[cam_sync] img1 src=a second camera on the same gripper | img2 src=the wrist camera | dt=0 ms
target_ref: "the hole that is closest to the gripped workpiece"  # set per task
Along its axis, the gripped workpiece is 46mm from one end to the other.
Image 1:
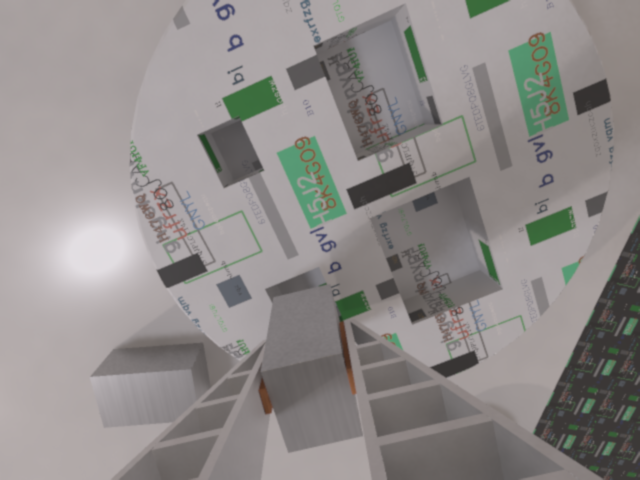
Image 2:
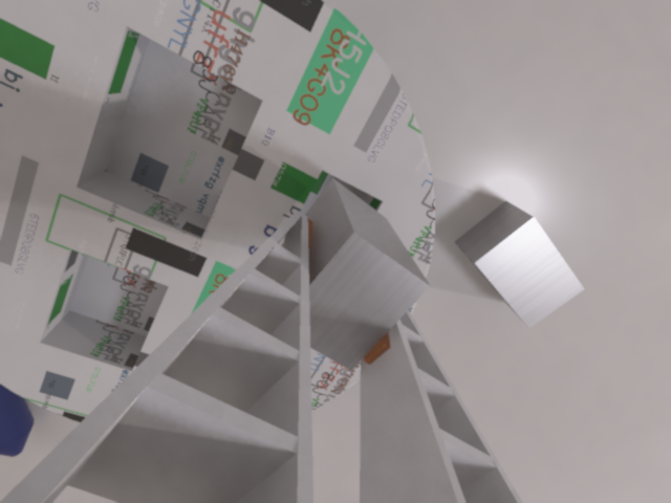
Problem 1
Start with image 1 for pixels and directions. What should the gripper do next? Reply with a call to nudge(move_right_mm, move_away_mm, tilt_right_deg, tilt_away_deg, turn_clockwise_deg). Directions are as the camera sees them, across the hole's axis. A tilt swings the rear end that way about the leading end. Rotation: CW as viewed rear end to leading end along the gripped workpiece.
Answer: nudge(-1.5, -0.1, 0, 0, -9)
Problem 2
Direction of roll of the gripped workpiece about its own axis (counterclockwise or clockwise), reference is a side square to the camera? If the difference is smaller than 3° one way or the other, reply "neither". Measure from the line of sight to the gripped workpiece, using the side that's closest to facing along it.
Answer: Counterclockwise
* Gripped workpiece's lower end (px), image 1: (310, 322)
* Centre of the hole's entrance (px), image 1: (306, 308)
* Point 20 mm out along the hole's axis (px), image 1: (307, 333)
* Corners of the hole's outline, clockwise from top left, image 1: (264, 289), (319, 266), (346, 327), (294, 347)
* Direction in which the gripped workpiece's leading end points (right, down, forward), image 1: [-0.04, -0.29, 0.96]
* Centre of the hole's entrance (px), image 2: (332, 223)
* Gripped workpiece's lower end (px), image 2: (333, 232)
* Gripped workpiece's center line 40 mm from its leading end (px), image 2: (348, 293)
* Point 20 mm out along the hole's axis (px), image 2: (338, 245)
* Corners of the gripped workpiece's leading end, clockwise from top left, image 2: (333, 178), (386, 218), (333, 281), (279, 246)
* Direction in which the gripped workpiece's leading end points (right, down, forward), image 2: [-0.10, -0.41, 0.91]
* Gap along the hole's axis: 12.2 mm
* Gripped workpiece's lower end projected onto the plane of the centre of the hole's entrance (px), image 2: (329, 220)
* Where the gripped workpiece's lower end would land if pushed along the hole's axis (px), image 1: (310, 308)
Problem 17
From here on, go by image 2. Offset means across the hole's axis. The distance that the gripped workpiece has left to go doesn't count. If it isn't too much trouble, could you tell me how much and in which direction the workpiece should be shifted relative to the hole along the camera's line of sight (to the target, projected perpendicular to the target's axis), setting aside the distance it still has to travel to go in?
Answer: 1.4 mm away from the camera
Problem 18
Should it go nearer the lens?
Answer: No
